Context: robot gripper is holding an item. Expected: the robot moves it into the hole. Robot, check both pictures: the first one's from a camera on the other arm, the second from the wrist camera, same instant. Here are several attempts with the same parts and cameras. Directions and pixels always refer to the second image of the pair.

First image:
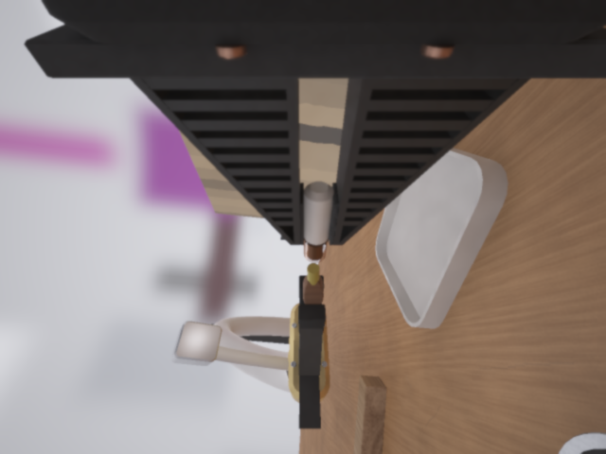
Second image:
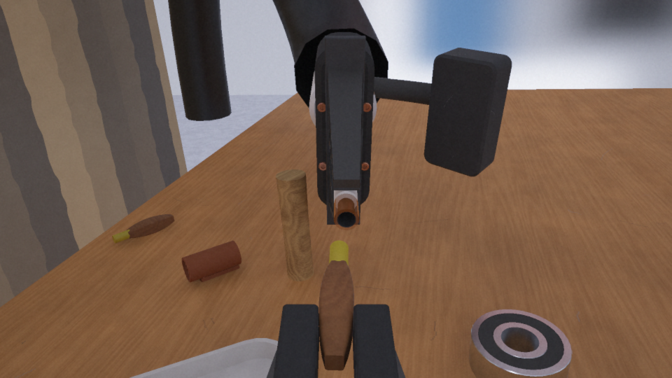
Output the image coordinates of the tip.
[339, 247]
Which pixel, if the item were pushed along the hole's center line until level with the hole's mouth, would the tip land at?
[338, 219]
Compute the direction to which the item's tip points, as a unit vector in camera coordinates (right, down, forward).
[0.03, -0.52, 0.85]

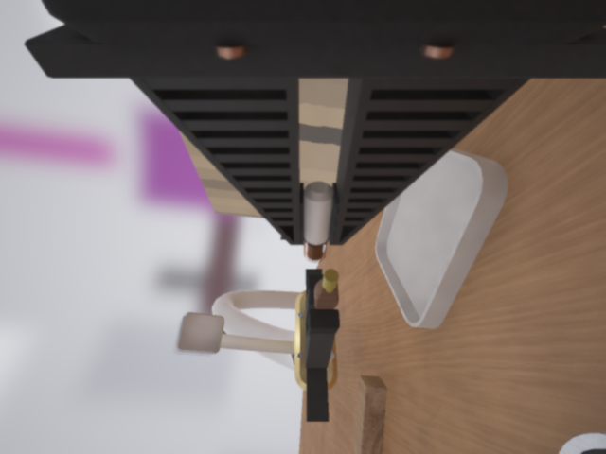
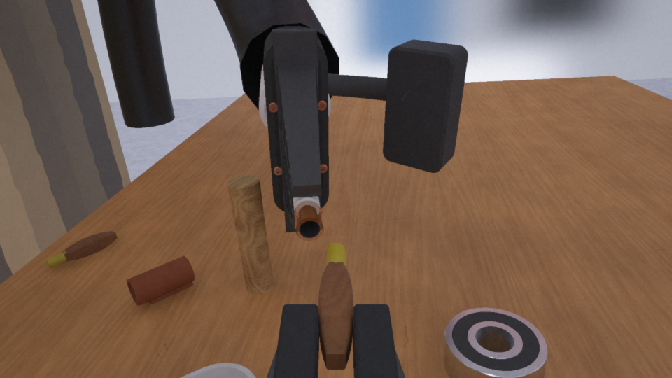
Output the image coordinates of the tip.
[335, 249]
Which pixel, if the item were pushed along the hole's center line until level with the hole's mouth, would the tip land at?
[334, 243]
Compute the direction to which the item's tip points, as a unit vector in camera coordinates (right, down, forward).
[0.00, -0.50, 0.87]

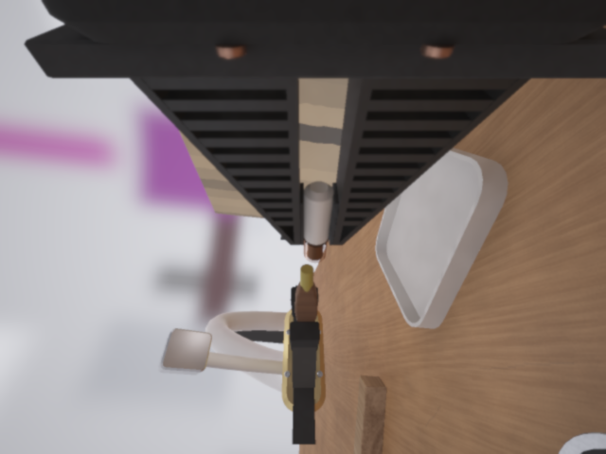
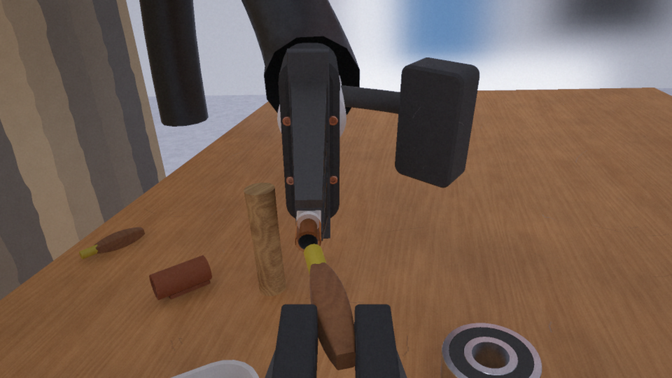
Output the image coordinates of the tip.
[312, 251]
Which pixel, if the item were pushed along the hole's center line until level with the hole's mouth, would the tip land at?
[312, 234]
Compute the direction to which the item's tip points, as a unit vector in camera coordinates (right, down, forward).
[-0.22, -0.49, 0.84]

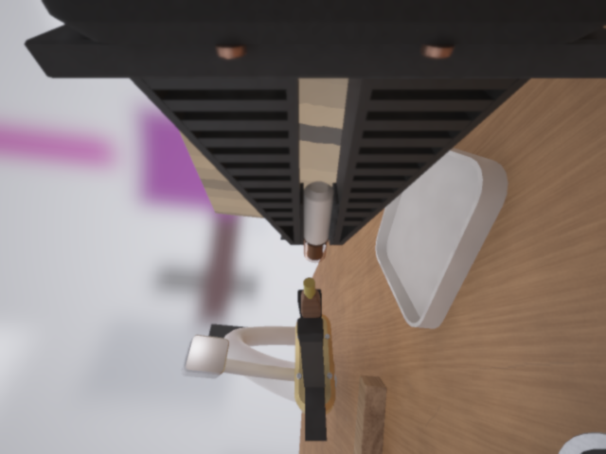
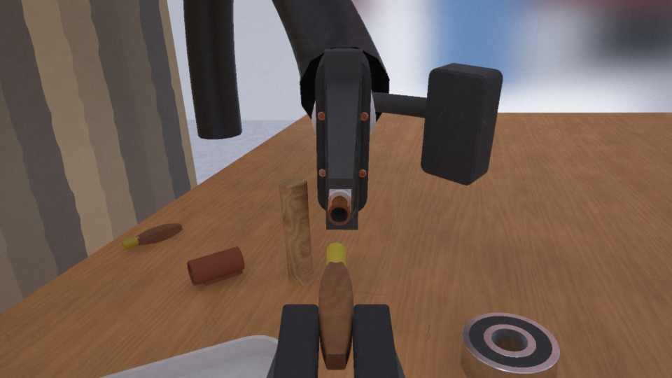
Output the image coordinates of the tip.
[335, 249]
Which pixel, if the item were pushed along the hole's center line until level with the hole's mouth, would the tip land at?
[337, 210]
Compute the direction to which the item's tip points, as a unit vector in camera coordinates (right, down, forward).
[0.00, -0.50, 0.87]

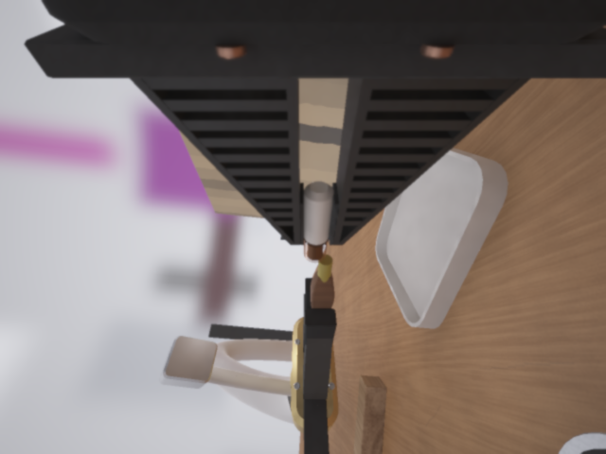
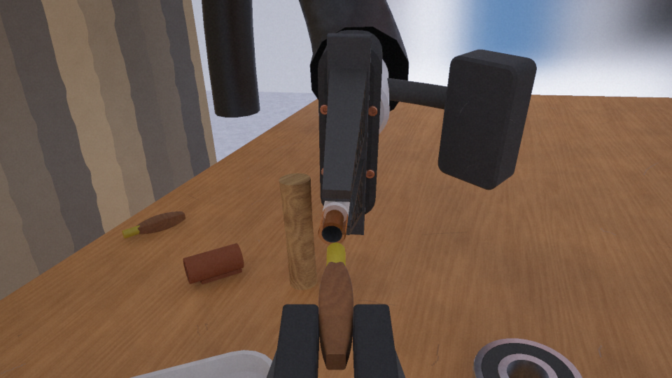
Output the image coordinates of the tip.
[336, 249]
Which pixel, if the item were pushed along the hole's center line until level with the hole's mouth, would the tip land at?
[336, 245]
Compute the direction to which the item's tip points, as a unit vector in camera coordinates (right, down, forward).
[0.00, -0.50, 0.87]

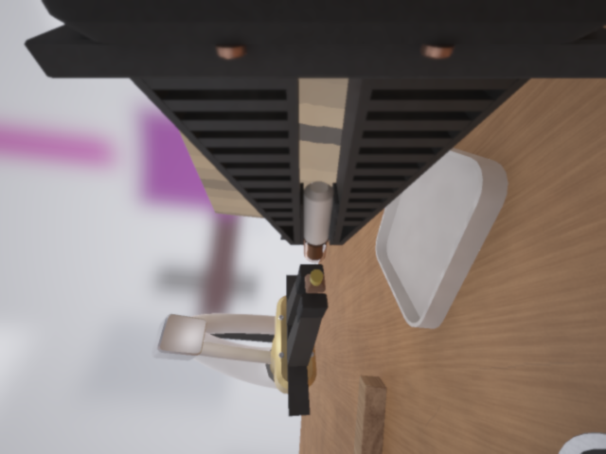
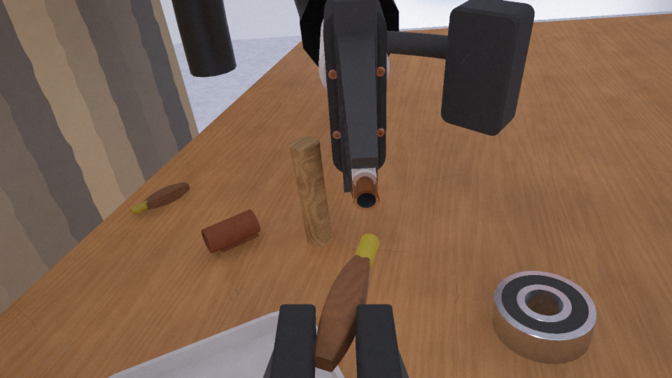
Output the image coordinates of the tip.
[370, 240]
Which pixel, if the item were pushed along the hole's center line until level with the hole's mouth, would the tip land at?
[367, 204]
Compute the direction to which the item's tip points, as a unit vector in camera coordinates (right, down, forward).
[0.32, -0.60, 0.73]
